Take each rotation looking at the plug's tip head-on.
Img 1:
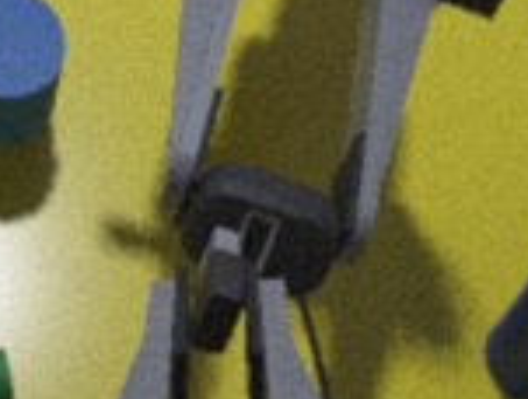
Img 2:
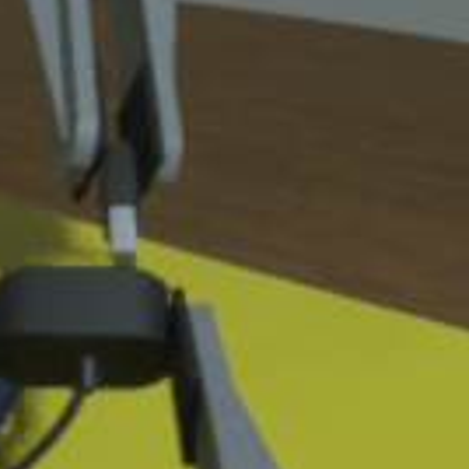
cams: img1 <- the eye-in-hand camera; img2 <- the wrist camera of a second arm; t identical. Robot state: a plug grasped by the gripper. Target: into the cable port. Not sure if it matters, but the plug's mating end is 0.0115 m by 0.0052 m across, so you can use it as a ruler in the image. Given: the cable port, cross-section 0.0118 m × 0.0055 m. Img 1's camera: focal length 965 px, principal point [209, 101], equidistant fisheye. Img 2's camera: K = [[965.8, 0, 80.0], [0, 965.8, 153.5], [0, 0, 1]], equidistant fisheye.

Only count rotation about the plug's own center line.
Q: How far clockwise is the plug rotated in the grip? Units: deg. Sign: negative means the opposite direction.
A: -20

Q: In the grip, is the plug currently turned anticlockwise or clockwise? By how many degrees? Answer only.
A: 20° anticlockwise
